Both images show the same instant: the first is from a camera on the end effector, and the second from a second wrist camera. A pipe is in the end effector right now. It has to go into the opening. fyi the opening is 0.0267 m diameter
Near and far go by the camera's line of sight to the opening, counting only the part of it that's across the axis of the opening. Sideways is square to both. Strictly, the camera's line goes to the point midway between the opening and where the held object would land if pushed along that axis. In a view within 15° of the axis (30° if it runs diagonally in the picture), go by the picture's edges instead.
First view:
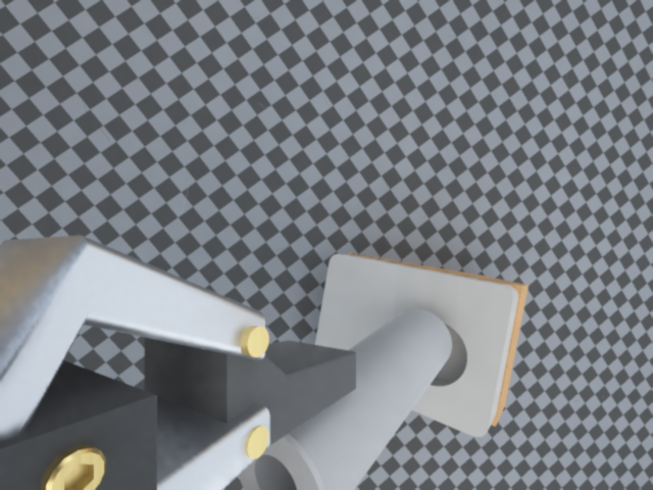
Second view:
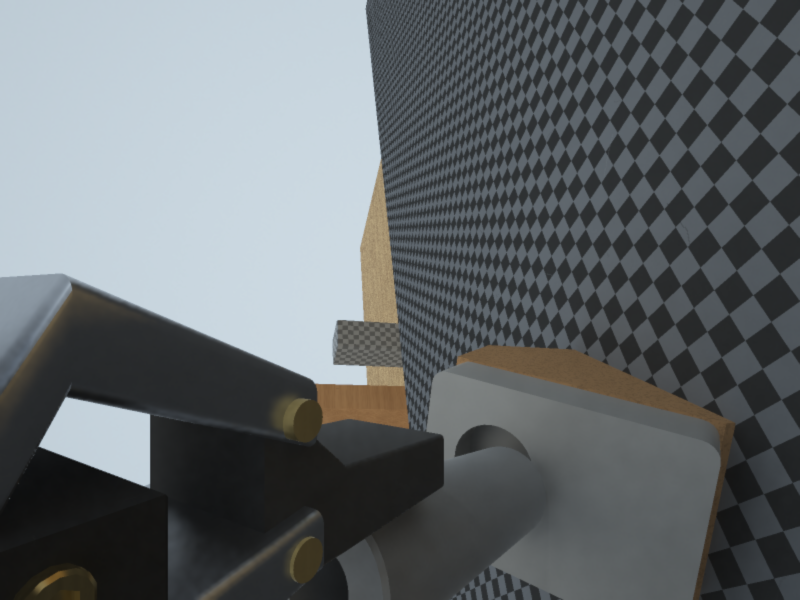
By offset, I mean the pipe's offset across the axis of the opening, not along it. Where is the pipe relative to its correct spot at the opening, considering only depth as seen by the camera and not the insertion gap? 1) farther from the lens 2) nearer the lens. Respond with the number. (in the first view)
1
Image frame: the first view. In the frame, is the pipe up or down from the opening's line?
It's up from the line in the frame.
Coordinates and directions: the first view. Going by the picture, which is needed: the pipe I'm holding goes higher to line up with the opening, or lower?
lower
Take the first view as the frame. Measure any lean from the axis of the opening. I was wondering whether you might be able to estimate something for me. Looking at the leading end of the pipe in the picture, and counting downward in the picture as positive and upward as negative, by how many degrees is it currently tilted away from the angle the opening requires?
-10.0°
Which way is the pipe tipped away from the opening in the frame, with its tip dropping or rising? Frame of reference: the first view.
rising
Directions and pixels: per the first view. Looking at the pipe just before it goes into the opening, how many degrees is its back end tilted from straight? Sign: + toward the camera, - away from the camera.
-7.7°
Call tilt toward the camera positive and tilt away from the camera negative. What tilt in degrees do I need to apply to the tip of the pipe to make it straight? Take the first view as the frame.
-7.7°
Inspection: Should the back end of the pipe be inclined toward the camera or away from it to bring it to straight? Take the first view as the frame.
The back end should be inclined 7.7° toward the camera.
